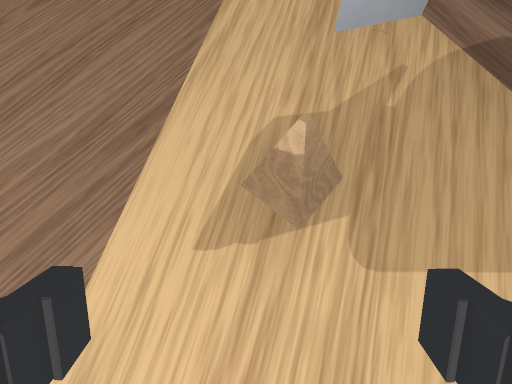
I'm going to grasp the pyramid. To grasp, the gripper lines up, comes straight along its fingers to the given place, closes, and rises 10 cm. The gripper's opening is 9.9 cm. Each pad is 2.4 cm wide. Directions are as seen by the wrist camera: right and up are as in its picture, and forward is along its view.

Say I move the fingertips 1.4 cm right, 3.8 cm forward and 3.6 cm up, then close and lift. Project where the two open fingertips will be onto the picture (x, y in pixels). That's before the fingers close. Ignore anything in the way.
(166, 184) and (412, 186)

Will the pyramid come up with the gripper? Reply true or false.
false
